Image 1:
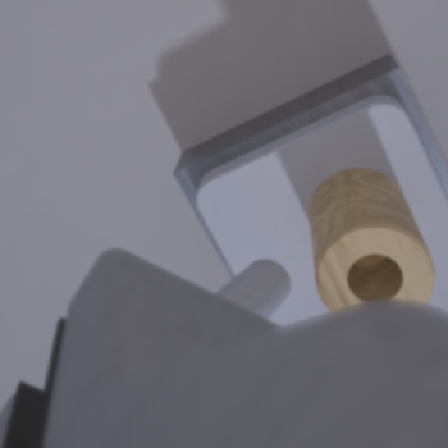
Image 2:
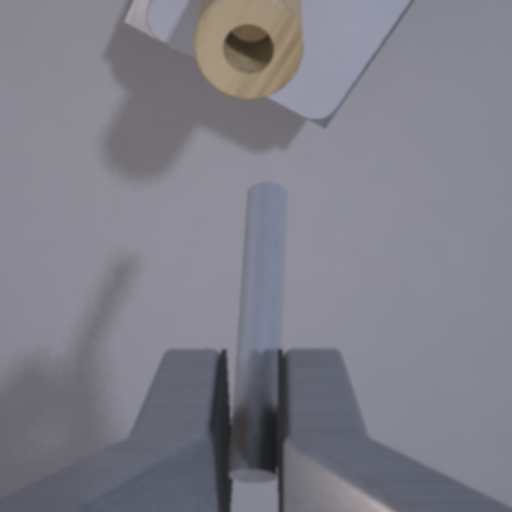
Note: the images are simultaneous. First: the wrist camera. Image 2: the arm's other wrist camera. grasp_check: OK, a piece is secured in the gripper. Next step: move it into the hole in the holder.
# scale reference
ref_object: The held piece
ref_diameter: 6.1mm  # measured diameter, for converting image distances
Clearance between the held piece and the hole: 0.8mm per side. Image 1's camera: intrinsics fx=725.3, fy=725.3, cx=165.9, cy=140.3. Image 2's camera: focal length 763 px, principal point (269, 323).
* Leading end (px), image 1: (266, 283)
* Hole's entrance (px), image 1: (374, 278)
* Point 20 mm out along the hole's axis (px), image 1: (396, 359)
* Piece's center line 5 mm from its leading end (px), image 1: (255, 294)
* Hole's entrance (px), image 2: (248, 49)
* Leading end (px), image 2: (267, 194)
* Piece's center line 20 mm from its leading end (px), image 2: (261, 310)
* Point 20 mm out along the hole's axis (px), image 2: (244, 115)
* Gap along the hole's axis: 14.6 mm
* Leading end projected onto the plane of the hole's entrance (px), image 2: (268, 144)
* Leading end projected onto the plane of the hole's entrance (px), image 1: (268, 234)

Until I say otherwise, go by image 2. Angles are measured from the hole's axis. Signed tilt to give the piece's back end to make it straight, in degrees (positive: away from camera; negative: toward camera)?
-19°

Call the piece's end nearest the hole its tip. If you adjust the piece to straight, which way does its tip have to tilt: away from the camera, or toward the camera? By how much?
Away from the camera, 19 degrees

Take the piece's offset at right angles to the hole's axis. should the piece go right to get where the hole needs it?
no

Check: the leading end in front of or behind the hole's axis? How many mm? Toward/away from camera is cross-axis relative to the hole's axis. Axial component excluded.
16.0 mm behind

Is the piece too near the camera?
No

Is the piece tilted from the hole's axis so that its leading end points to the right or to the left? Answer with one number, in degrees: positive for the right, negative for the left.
+1

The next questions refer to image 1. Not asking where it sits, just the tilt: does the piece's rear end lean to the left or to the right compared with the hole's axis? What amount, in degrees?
13 degrees left

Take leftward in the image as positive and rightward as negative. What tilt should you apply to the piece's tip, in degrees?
13°

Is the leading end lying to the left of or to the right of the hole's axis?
Left

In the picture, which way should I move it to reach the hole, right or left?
right
